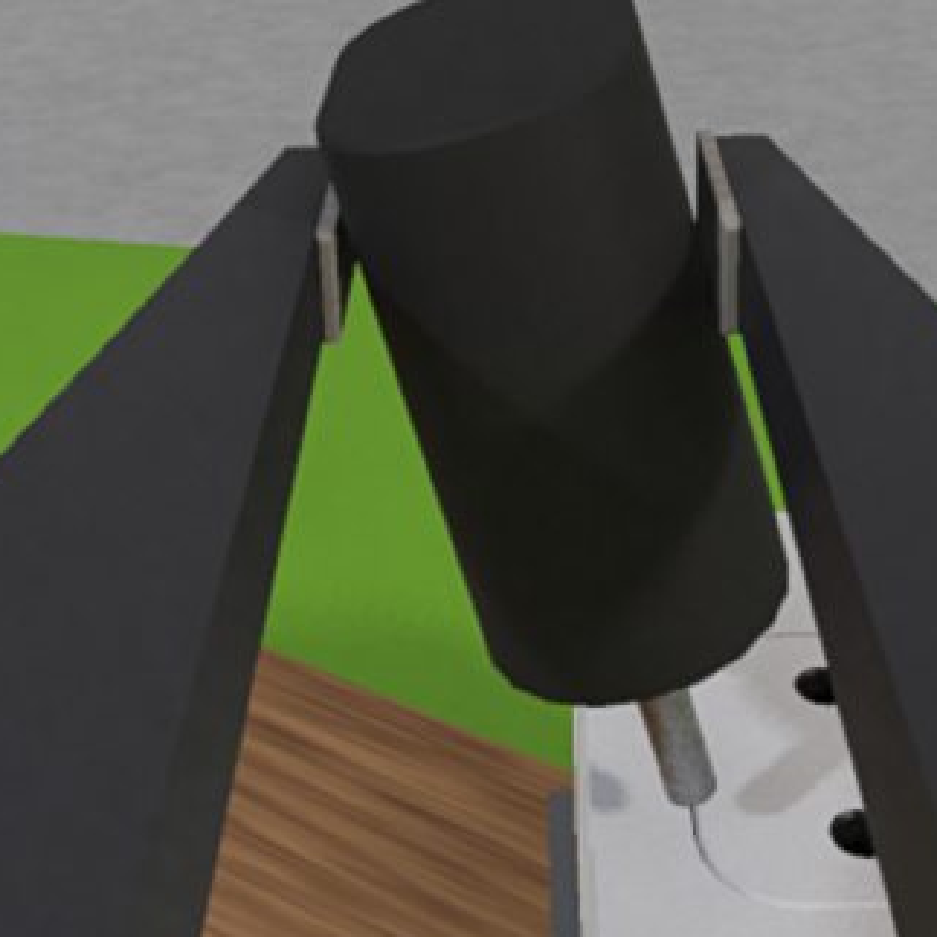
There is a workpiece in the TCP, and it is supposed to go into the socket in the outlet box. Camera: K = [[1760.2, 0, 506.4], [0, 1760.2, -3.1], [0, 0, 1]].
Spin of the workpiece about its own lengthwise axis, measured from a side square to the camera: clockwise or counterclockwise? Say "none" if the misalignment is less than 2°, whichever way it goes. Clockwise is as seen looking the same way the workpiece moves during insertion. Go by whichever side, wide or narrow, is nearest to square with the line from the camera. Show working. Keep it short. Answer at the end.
Across its tip, its midline runs from [659, 722] to [705, 711]
Square to the camera, that would run from [659, 724] to [704, 710]
So it's rolled about 6° clockwise
=> clockwise
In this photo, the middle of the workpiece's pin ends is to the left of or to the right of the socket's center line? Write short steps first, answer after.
Tip at [682, 717], socket at [841, 755]
Gap along the axis ≈ 5.2 mm
Pushed straight in, it lands at [682, 766]
Its miss has a component of 159.7 px left
Scale that way ≈ 11.34 px/mm
Offset = 159.7 / 11.34 = 14.1 mm
=> left
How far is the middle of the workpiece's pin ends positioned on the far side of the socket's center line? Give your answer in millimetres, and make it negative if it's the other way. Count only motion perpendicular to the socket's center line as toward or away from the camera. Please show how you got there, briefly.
Tip at [682, 717], socket at [841, 755]
Gap along the axis ≈ 5.2 mm
Pushed straight in, it lands at [682, 766]
Its miss has a component of 24.1 px to the near side
Scale that way ≈ 7.73 px/mm
Offset = 24.1 / 7.73 = 3.1 mm
=> -3.1
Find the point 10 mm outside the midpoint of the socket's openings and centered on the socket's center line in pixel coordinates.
[844, 660]
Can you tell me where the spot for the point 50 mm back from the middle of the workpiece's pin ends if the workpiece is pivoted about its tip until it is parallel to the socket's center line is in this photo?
[683, 191]
